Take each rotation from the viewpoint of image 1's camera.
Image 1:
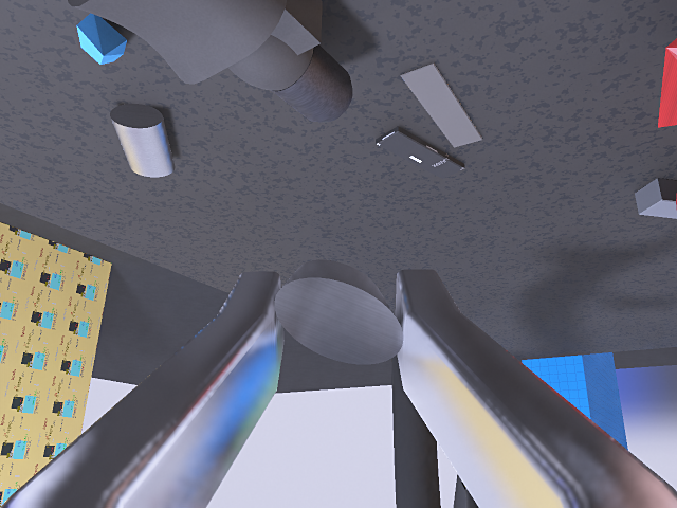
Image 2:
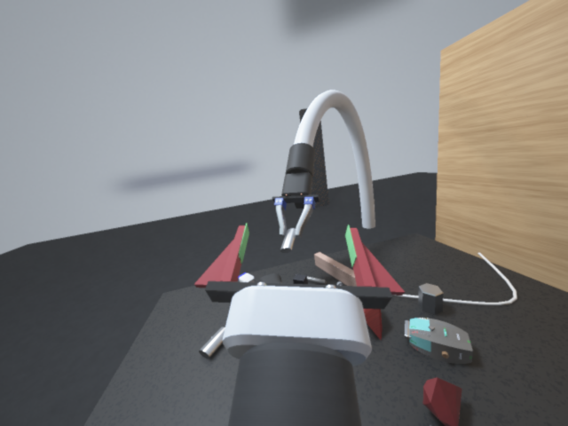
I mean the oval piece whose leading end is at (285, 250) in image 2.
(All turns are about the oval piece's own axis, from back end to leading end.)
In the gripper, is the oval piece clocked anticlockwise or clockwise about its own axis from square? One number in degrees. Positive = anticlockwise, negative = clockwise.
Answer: -23.0

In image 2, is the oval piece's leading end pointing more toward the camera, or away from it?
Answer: Toward
